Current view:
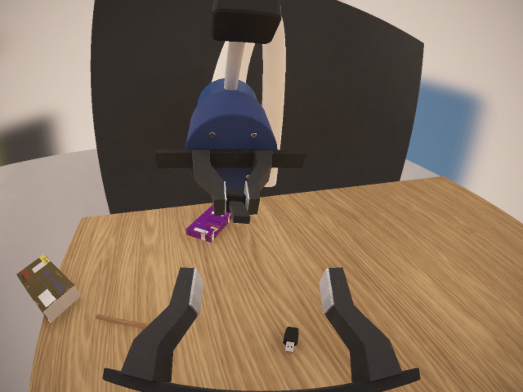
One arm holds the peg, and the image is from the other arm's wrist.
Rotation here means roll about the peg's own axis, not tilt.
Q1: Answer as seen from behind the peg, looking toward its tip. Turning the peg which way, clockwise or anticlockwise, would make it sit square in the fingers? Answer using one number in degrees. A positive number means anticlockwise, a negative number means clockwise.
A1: -7

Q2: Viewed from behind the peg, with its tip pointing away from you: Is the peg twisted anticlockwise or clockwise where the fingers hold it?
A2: Anticlockwise

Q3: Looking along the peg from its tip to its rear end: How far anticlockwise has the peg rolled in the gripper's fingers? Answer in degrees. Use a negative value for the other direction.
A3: -7
